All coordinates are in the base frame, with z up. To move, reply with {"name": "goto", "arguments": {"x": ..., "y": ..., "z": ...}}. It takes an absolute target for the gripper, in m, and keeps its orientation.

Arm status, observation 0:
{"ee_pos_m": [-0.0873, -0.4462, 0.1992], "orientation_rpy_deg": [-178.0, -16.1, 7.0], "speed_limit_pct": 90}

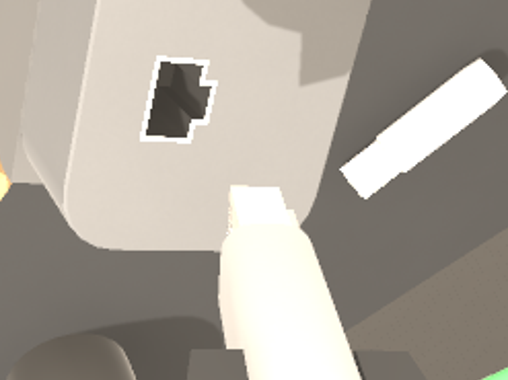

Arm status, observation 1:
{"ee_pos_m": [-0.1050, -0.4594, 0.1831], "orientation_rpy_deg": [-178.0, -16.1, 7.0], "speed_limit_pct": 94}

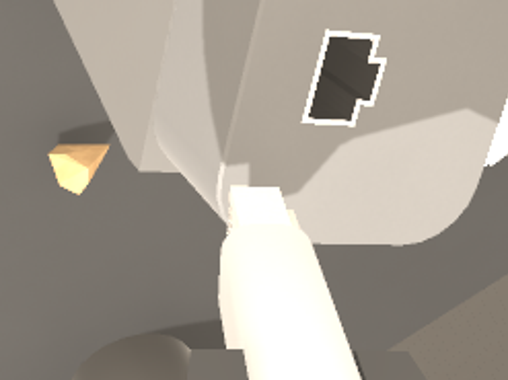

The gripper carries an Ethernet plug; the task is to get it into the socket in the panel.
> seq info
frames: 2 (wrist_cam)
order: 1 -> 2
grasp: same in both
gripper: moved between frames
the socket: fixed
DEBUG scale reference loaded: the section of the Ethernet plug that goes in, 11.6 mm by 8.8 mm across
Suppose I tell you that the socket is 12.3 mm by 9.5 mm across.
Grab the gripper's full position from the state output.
[-0.1050, -0.4594, 0.1831]
